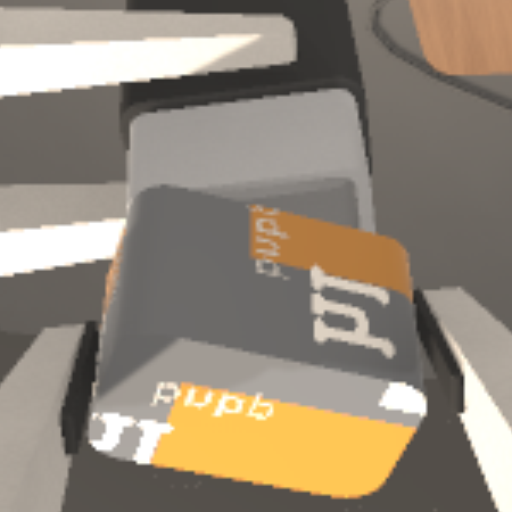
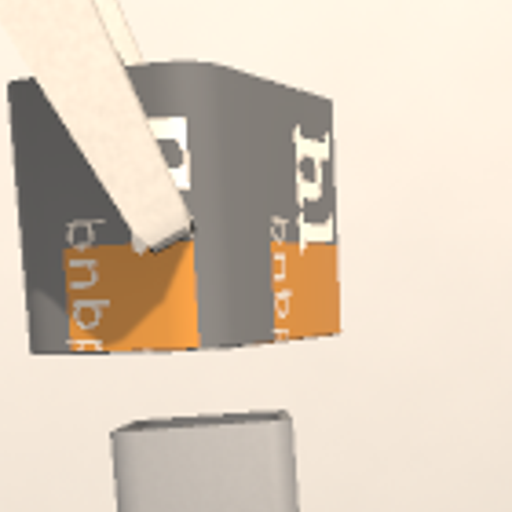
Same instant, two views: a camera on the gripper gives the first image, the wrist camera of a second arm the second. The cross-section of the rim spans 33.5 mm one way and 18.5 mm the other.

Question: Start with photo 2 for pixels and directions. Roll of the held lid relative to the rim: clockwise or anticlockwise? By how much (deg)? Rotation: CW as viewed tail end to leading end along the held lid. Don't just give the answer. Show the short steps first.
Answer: Across its leading end, its midline runs from (107, 346) to (291, 340)
Matched to the rim, that would run from (93, 348) to (299, 339)
So it's rolled about 25° clockwise
Answer: 25 degrees clockwise

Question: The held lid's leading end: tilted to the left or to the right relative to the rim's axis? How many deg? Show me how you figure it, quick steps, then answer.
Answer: Leading end at (196, 343)
20 mm back along its center line: (185, 155)
If it were straight, that would be at (181, 156)
The difference has a component of 3.8 px to the right
At about 9.29 px/mm, that's 3.8 / 9.29 = 0.4 mm
Its tail end leans asin(0.4 / 20) = 1° that way, so its leading end points to the left
Answer: 1 degree left

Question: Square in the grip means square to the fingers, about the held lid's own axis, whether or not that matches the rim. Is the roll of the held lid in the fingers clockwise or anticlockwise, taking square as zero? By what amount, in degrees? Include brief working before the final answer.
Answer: Across its leading end, its midline runs from (107, 346) to (291, 340)
Square in the fingers, that would run from (94, 348) to (299, 339)
So it's rolled about 21° clockwise
Answer: 21 degrees clockwise

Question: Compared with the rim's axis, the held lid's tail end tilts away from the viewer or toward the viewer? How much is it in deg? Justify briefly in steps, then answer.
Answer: If it were straight, the held lid would be seen about 91° from end-on
It's seen about 88° from end-on
Its tail end leans 91 - 88 = 3° toward the viewer, so its leading end points away from the viewer
Answer: 3 degrees toward

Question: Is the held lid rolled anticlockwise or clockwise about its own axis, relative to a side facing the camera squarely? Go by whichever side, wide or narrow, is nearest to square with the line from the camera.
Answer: Clockwise
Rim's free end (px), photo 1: (255, 234)
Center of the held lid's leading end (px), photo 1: (257, 272)
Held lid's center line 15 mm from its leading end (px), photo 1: (257, 353)
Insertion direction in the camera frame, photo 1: [-0.10, -0.68, 0.73]
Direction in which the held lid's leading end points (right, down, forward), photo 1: [-0.05, -0.70, 0.71]
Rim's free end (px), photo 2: (206, 420)
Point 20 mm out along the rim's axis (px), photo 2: (191, 236)
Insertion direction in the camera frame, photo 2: [0.07, 0.98, 0.16]
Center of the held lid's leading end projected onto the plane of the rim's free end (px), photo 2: (203, 420)
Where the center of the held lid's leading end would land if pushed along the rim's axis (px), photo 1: (255, 232)

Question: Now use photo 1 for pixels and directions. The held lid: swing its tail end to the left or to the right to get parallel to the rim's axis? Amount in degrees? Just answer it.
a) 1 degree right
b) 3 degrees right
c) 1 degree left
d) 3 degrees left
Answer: b

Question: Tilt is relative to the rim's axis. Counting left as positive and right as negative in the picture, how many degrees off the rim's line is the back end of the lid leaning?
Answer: 3°
